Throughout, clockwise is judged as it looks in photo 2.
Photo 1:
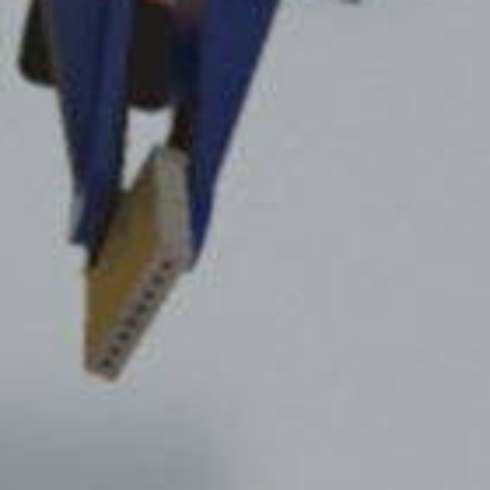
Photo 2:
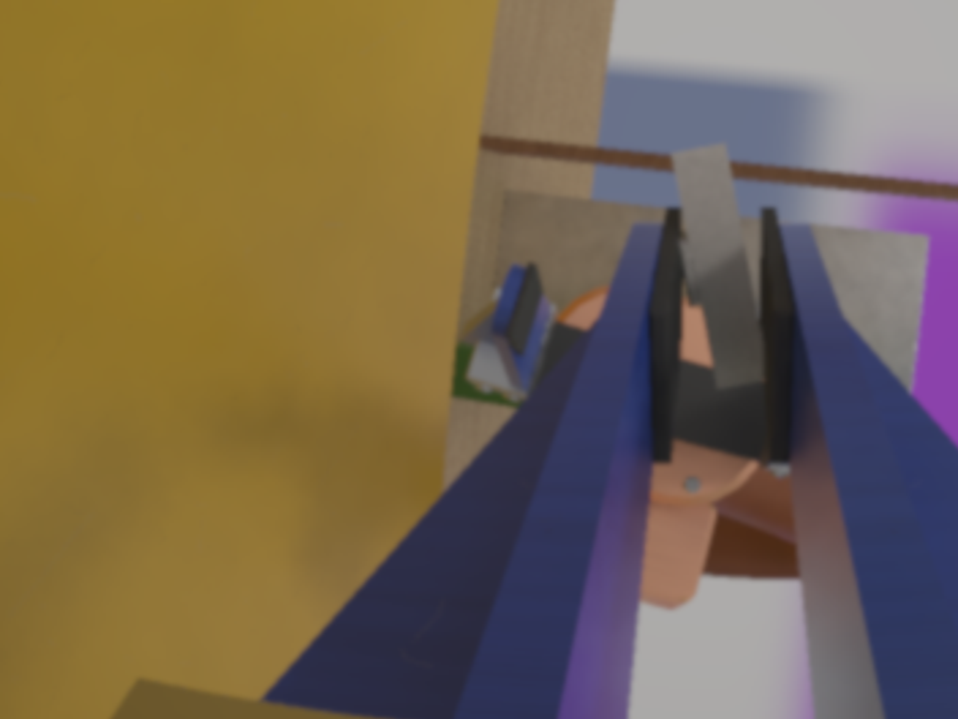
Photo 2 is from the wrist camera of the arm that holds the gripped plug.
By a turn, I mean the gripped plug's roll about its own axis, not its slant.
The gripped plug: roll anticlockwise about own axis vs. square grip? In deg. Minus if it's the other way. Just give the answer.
11
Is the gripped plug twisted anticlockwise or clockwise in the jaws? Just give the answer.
anticlockwise
